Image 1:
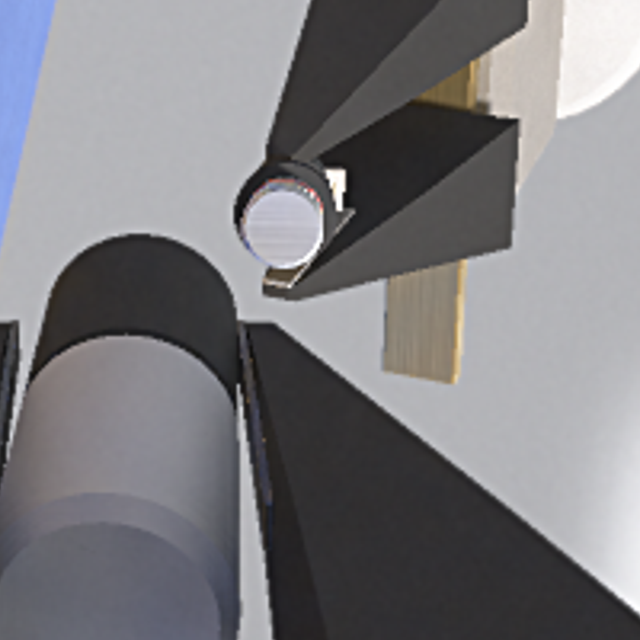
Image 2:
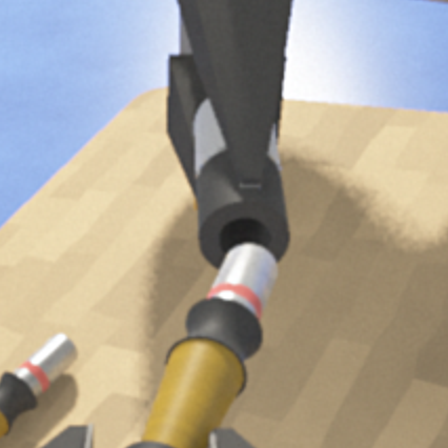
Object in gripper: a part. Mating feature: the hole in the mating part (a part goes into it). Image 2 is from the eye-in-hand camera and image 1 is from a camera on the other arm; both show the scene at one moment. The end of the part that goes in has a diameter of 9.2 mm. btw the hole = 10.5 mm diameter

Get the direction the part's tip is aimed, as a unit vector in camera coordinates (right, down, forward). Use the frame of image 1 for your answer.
[-0.11, -0.02, -0.99]

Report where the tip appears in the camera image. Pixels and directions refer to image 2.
(252, 265)

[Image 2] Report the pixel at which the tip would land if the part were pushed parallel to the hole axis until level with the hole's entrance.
(244, 178)

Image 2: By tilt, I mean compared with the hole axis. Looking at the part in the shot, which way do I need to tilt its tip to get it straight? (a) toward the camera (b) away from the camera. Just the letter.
a

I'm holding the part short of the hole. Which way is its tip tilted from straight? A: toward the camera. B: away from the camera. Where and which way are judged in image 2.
B

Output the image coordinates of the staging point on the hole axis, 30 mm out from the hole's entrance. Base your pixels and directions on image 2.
(252, 337)

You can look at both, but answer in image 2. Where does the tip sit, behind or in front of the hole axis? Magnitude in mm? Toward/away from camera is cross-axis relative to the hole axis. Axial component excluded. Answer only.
14.2 mm in front

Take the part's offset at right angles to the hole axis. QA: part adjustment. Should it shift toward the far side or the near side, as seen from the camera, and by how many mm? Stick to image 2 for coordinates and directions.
Far side, 14.2 mm

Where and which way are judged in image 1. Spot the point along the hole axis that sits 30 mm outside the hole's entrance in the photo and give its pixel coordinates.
(155, 209)

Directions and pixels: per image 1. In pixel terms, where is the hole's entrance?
(141, 323)

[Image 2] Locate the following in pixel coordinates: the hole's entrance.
(244, 239)

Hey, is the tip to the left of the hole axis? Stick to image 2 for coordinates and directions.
No

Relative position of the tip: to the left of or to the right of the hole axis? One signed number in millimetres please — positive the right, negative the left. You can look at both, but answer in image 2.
1.1

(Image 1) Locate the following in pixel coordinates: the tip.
(282, 227)

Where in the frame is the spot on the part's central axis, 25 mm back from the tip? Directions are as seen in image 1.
(286, 211)

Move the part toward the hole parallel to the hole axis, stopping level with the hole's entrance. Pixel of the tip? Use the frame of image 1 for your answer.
(290, 336)

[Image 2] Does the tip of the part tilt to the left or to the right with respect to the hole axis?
Right

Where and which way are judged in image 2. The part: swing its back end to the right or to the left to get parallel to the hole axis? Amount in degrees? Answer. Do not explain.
16° right
